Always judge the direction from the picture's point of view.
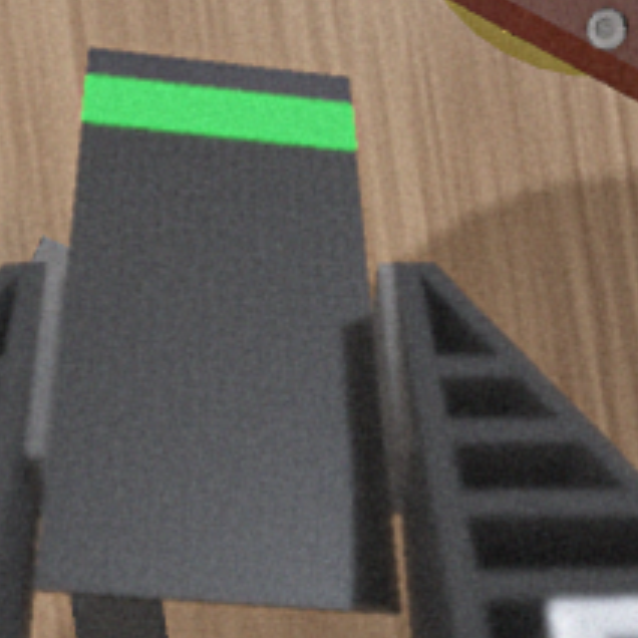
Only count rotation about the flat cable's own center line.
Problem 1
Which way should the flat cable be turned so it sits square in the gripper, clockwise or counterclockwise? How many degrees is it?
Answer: counterclockwise, 8 deg
